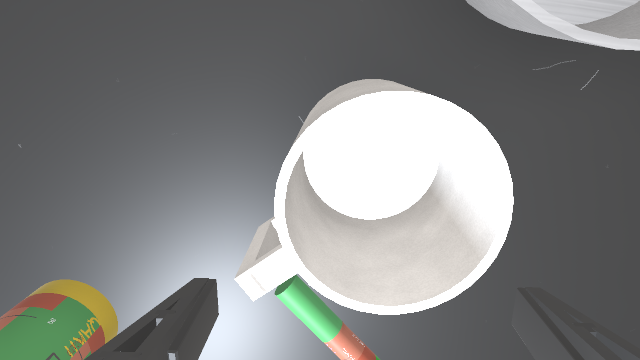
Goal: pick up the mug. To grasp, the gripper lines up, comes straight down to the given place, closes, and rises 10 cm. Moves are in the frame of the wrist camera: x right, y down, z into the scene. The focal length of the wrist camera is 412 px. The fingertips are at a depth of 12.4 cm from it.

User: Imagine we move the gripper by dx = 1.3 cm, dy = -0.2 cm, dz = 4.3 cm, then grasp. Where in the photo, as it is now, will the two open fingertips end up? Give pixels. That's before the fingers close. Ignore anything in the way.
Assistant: (275, 261) and (495, 267)

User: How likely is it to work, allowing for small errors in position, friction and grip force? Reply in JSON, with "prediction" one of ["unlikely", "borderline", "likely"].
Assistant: {"prediction": "unlikely"}
